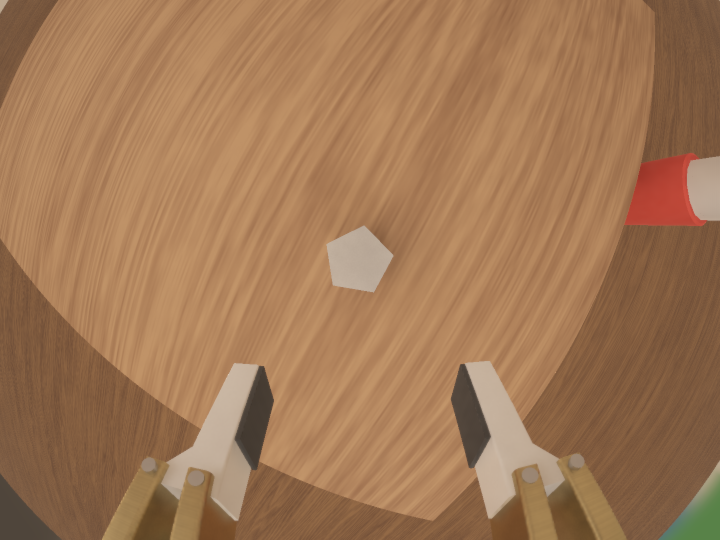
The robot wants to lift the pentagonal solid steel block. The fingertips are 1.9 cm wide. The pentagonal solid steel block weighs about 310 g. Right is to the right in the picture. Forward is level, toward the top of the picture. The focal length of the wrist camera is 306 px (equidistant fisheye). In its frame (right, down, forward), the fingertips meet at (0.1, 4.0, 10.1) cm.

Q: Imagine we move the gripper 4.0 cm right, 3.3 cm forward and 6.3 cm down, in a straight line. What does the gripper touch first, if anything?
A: Nothing

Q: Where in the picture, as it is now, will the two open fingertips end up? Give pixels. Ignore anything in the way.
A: (374, 271) and (492, 269)

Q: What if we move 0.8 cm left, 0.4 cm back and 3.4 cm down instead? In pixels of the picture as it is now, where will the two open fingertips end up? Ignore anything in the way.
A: (273, 357) and (415, 357)

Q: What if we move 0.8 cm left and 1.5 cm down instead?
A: (260, 364) and (424, 365)

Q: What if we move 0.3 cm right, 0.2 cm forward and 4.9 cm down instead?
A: (302, 335) and (433, 334)

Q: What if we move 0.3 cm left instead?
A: (262, 383) and (447, 382)

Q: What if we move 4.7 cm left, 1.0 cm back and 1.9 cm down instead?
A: (188, 374) and (327, 385)

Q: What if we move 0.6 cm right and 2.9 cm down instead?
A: (301, 354) and (450, 352)

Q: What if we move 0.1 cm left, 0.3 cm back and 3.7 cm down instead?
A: (288, 353) and (429, 352)

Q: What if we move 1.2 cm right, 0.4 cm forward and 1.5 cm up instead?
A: (292, 398) and (504, 389)
